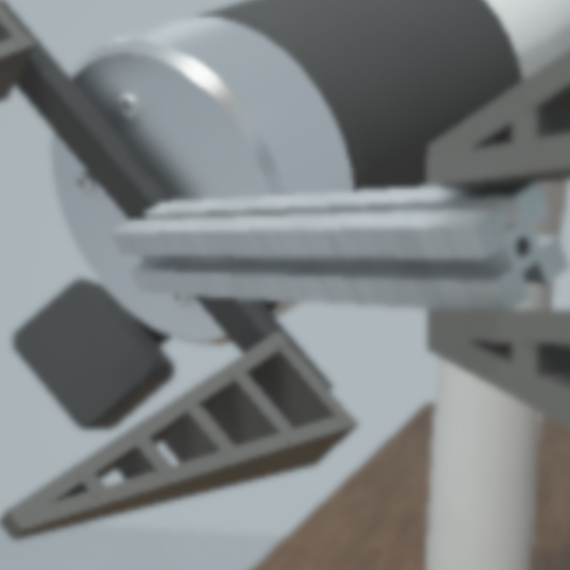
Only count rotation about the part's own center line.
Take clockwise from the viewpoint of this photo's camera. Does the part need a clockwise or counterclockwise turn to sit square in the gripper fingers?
clockwise
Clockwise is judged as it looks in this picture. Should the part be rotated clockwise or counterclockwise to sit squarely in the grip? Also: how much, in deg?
clockwise, 30°
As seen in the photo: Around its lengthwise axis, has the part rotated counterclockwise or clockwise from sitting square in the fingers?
counterclockwise
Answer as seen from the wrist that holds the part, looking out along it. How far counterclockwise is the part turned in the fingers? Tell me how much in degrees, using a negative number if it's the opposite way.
30
